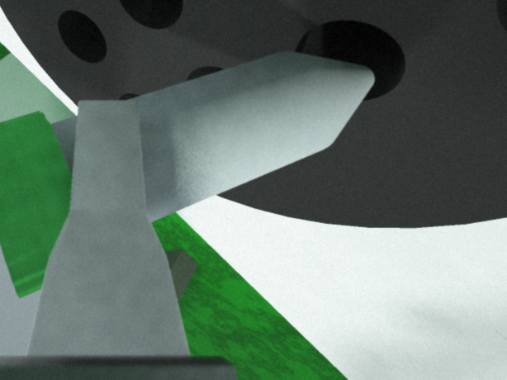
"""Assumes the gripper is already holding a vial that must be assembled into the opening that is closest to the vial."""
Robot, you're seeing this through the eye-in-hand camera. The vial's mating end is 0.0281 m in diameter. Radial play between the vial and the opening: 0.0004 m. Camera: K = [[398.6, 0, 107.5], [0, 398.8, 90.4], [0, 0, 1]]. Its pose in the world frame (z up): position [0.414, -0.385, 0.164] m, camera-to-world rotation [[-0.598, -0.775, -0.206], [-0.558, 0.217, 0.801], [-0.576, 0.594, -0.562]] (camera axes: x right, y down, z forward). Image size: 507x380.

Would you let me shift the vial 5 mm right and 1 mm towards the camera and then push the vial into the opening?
Not yet. That move goes the wrong way. Tilt the vial's tail end 30.5° right and 6.1° away from the camera, pivoting on its tip. Shift the vial 5 mm left and 1 mm towards the camera. Then slide it straight in.
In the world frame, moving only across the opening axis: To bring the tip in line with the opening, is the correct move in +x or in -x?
+x
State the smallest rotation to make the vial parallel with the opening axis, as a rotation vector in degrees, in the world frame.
[20, -24, 0]
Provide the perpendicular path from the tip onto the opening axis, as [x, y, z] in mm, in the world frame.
[4.0, 3.7, 0.0]
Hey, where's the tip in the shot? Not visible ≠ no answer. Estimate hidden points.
[362, 77]
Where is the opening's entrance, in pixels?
[345, 62]
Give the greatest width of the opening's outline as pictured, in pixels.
111
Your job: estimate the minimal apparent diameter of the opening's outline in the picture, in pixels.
80
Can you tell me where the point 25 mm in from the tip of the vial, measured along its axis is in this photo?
[295, 101]
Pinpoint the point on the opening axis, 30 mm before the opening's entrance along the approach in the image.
[317, 127]
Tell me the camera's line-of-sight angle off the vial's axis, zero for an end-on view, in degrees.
41.4
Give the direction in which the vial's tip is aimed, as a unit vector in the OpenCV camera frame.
[0.91, -0.27, 0.30]
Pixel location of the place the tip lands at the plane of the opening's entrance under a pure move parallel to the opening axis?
[365, 70]
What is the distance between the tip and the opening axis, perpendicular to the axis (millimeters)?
5
